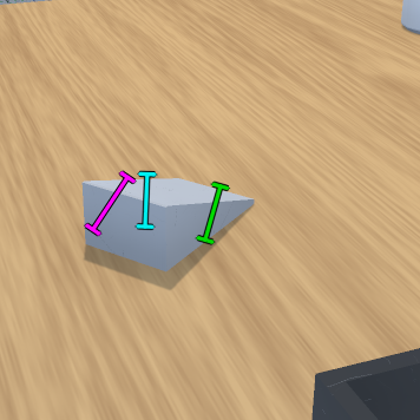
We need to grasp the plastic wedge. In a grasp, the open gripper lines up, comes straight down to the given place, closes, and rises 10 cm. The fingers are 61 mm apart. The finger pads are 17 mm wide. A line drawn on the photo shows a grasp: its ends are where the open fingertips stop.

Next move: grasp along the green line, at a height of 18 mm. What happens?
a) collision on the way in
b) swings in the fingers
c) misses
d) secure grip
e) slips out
e
